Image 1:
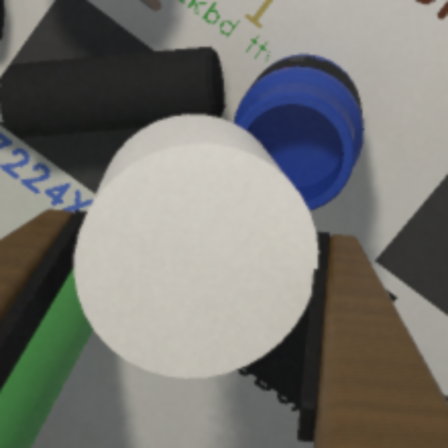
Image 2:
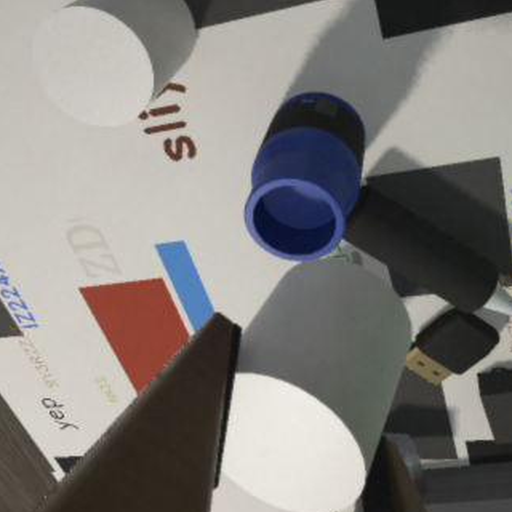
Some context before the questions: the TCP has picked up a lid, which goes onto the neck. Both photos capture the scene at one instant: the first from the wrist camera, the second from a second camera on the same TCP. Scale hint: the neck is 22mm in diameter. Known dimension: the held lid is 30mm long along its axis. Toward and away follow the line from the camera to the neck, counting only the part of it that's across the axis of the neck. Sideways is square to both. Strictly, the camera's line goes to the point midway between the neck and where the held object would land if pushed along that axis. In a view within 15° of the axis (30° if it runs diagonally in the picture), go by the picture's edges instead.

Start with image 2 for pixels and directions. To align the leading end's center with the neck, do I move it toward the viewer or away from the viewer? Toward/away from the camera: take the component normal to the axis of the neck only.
toward
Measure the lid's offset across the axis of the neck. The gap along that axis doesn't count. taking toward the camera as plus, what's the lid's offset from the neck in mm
-4 mm
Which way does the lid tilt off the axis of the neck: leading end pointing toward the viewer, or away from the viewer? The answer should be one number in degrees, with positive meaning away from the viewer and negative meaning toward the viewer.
2
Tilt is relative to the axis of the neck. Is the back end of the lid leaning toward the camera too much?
Yes
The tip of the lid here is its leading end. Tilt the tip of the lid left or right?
Left
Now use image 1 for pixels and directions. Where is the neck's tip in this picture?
(292, 154)
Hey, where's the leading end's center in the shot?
(193, 203)
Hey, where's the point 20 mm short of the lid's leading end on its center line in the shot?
(197, 238)
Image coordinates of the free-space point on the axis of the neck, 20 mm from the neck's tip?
(283, 186)
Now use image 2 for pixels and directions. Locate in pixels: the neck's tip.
(294, 221)
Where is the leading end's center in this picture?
(341, 319)
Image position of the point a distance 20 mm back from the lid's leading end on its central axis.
(301, 396)
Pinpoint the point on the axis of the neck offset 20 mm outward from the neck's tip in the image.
(276, 283)
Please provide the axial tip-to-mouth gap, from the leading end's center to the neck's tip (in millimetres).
21
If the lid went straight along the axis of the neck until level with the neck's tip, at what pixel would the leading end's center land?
(349, 250)
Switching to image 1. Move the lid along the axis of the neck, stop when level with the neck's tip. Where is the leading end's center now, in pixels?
(216, 166)
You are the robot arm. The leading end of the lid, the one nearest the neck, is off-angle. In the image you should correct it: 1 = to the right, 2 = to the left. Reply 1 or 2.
1
